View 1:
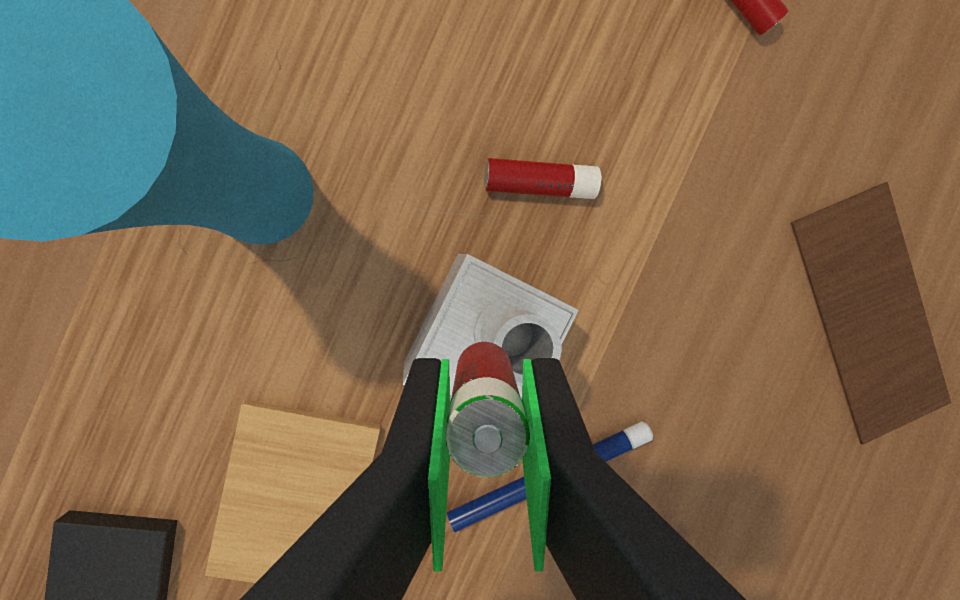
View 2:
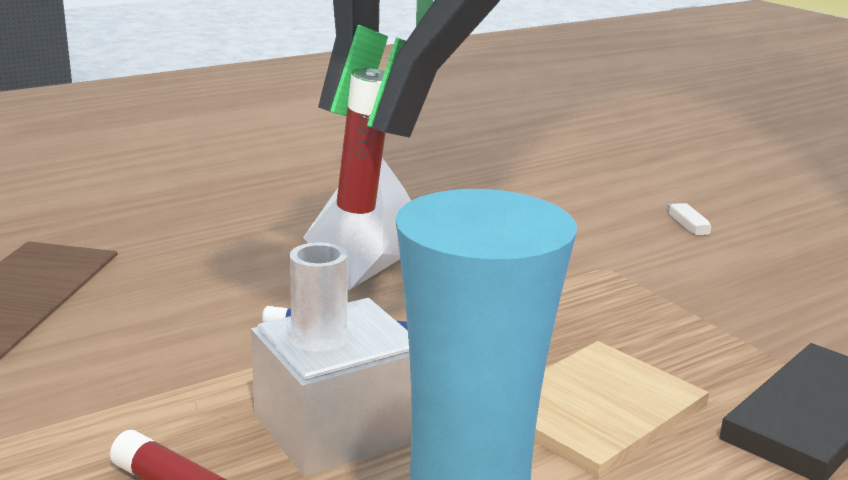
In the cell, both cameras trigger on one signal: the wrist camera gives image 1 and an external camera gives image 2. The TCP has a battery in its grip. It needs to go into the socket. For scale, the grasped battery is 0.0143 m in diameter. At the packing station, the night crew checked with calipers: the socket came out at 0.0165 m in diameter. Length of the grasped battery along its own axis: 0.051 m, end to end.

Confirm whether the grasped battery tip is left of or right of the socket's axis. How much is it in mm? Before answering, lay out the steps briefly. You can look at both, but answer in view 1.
Tip at [484, 368], socket at [527, 349]
Gap along the axis ≈ 23.9 mm
Pushed straight in, it lands at [473, 351]
Its miss has a component of 54.2 px left
Scale that way ≈ 3.18 px/mm
Offset = 54.2 / 3.18 = 17.0 mm
So: 17.0 mm left
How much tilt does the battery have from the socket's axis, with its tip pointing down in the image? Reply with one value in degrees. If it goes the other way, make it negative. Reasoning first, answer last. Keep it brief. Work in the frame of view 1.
Tip at [484, 368]
50 mm back along its center line: [487, 437]
If it were straight, that would be at [524, 433]
The difference has a component of 2.9 px down in the image
At about 5.81 px/mm, that's 2.9 / 5.81 = 0.5 mm
Its back end leans asin(0.5 / 50) = 1° that way, so its tip points up in the image
So: -1
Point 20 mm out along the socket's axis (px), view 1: [543, 362]
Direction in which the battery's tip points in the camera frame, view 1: [0.00, -0.09, 1.00]
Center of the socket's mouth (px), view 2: [318, 254]
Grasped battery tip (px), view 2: [355, 205]
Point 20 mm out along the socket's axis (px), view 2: [318, 205]
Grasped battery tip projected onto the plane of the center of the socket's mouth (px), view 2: [355, 265]
